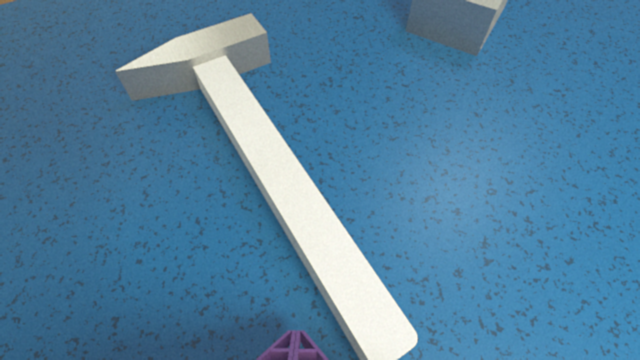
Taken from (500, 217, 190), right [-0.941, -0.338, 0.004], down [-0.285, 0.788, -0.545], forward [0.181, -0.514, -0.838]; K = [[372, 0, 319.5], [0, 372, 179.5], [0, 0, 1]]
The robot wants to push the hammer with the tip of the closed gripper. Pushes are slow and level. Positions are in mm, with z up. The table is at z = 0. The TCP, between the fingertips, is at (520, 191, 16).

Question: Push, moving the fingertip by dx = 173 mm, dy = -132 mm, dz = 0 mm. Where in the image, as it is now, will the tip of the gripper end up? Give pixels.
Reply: (137, 58)

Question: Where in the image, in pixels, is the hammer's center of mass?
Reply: (216, 68)

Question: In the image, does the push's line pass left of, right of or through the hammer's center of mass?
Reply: Left of it

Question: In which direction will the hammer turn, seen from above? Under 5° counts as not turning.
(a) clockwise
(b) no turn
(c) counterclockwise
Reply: a

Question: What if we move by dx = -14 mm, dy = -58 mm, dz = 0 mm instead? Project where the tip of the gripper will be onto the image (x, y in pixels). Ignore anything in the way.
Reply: (363, 232)
